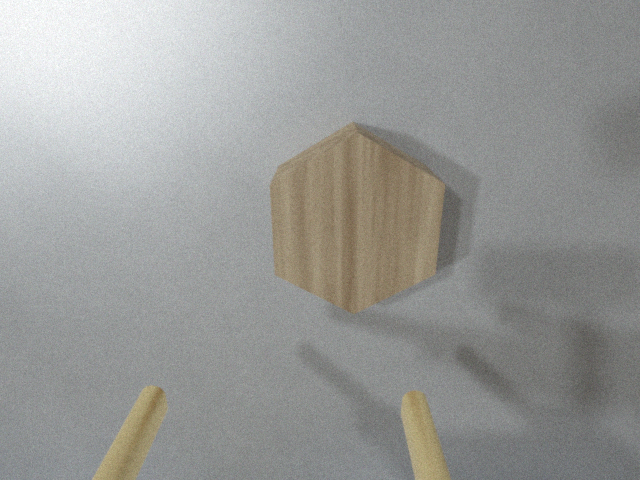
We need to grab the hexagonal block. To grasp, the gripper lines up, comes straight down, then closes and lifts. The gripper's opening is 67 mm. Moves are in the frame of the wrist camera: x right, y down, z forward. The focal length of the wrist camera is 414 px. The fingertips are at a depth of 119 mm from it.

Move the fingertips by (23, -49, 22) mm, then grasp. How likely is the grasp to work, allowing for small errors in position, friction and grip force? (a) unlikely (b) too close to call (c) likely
a
